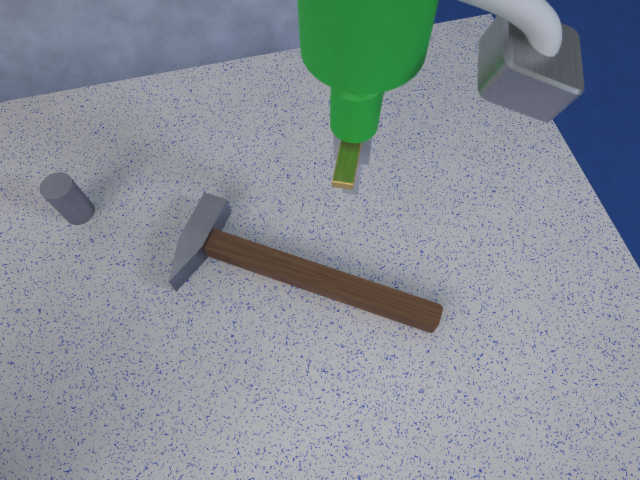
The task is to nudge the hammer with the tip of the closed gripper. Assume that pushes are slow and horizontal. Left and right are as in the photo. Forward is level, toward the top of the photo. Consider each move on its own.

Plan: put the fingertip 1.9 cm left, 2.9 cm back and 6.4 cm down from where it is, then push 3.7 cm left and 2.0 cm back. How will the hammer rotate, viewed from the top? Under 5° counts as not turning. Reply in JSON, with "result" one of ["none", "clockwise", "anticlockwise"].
{"result": "clockwise"}

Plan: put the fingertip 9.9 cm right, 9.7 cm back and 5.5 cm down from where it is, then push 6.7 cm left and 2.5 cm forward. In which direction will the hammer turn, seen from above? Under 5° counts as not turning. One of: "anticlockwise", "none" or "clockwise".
none

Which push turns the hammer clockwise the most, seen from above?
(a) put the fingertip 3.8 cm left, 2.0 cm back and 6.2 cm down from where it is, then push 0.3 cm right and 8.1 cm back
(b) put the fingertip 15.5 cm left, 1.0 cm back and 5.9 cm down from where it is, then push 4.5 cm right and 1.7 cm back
(a)

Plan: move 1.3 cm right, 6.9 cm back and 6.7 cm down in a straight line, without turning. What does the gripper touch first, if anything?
The hammer

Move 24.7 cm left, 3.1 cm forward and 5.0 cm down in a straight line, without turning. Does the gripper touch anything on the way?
Yes.

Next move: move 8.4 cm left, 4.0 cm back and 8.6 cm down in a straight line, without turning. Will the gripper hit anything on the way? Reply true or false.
true
